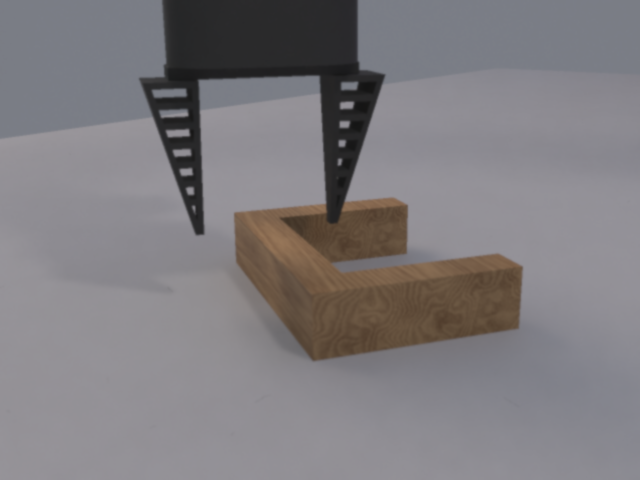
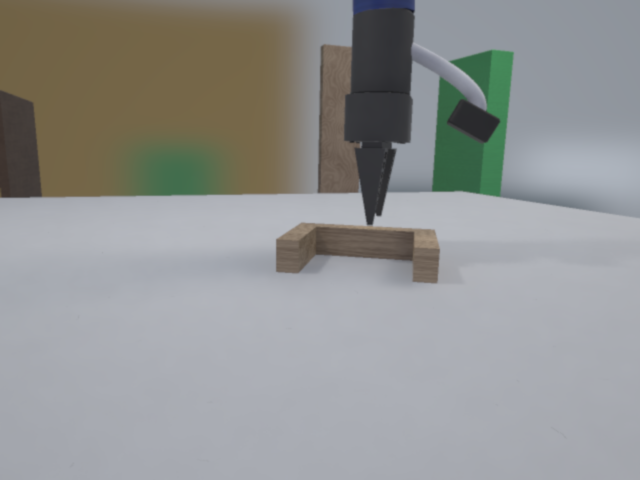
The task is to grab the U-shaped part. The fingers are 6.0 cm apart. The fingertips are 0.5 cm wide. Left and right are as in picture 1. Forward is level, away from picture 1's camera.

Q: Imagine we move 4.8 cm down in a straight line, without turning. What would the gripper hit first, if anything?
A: The table
